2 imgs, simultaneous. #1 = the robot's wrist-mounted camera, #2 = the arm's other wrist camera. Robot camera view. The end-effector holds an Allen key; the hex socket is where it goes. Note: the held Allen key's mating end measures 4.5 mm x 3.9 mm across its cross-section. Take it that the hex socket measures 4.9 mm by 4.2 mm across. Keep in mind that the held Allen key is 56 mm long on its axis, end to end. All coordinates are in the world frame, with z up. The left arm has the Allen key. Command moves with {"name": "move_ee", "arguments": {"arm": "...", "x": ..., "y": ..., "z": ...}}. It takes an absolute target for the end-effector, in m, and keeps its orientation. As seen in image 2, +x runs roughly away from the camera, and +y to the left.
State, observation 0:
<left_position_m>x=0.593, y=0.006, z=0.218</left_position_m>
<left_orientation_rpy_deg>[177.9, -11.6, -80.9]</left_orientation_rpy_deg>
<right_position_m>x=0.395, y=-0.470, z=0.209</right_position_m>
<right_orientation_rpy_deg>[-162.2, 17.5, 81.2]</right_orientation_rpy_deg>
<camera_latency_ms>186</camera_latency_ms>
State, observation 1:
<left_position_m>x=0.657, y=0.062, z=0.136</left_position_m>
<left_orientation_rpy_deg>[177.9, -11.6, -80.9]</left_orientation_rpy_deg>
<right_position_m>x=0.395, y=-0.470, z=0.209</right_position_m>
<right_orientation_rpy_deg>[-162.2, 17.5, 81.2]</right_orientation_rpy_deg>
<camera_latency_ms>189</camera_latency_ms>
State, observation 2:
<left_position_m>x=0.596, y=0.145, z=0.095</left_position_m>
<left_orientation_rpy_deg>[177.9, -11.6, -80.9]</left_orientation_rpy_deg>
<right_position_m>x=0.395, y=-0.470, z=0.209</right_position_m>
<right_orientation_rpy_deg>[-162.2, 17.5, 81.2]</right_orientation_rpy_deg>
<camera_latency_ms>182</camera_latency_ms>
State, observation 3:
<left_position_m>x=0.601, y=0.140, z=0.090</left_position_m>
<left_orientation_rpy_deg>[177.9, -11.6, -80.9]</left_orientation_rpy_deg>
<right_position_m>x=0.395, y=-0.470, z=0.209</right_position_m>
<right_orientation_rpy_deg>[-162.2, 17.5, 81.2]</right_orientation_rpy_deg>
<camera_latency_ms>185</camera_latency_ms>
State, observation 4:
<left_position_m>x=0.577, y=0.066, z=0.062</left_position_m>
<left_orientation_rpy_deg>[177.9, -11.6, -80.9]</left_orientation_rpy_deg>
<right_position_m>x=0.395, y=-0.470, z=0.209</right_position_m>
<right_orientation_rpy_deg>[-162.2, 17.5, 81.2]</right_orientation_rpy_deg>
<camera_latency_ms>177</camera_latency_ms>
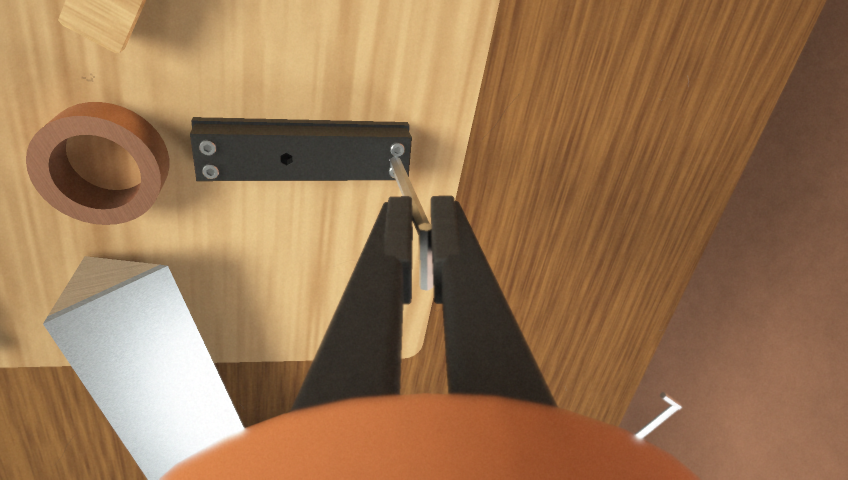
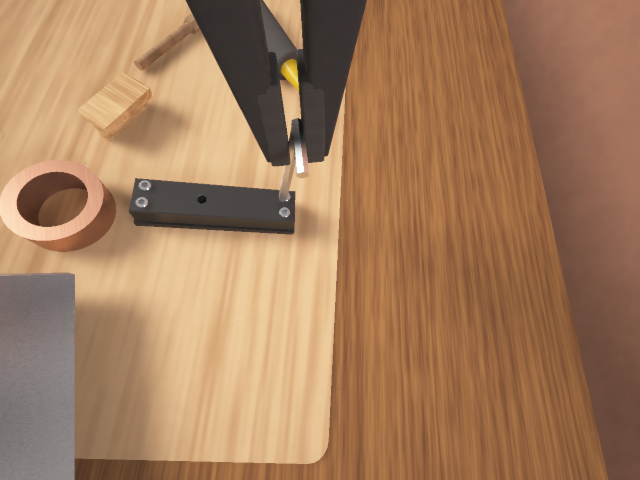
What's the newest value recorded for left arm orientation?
[177.9, -11.6, -80.9]
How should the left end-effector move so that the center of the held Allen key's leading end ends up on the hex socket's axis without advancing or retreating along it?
{"name": "move_ee", "arguments": {"arm": "left", "x": 0.573, "y": 0.105, "z": 0.062}}
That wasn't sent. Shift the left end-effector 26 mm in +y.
{"name": "move_ee", "arguments": {"arm": "left", "x": 0.577, "y": 0.092, "z": 0.062}}
